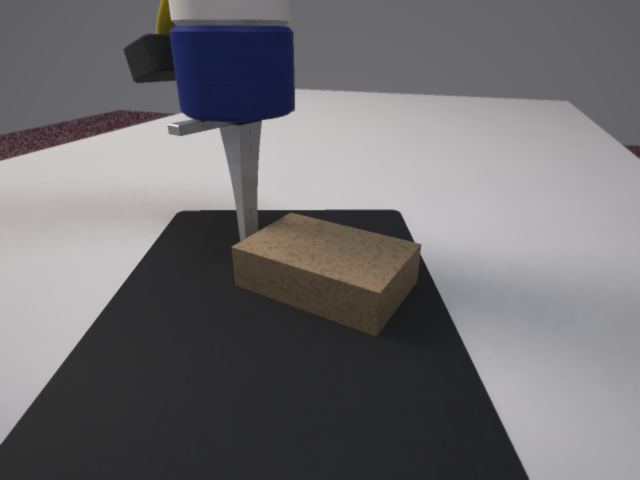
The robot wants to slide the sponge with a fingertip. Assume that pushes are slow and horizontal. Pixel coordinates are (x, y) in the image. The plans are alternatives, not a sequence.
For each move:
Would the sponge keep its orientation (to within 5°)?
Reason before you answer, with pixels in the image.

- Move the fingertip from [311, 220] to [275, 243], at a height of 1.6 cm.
Center of mass: [326, 264]
Looking along the push, its line passes 4.6 cm right of the center of mass.
Pushing on the right turns it counterclockwise.
Answer: No.

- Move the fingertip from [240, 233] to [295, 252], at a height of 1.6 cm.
Center of mass: [326, 264]
The line of the push goes through the center of mass.
That leaves almost no lever to turn it.
Answer: Yes.

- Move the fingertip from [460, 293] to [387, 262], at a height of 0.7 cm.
Center of mass: [326, 264]
Looking along the push, its line passes 4.3 cm right of the center of mass.
Pushing on the right turns it counterclockwise.
Answer: No.

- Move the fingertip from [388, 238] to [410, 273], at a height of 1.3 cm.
Center of mass: [326, 264]
Looking along the push, its line passes 5.3 cm left of the center of mass.
Pushing on the left turns it clockwise.
Answer: No.

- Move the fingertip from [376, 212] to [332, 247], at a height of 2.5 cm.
Center of mass: [326, 264]
The line of the push goes through the center of mass.
That leaves almost no lever to turn it.
Answer: Yes.

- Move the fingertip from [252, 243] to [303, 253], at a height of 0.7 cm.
Center of mass: [326, 264]
Looking along the push, its line passes 2.2 cm left of the center of mass.
Pushing on the left turns it clockwise.
Answer: No.

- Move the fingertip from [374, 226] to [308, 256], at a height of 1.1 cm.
Center of mass: [326, 264]
Looking along the push, its line passes 2.2 cm right of the center of mass.
Pushing on the right turns it counterclockwise.
Answer: No.

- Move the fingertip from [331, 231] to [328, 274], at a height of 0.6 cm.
Center of mass: [326, 264]
Looking along the push, its line passes 0.1 cm left of the center of mass.
That leaves almost no lever to turn it.
Answer: Yes.
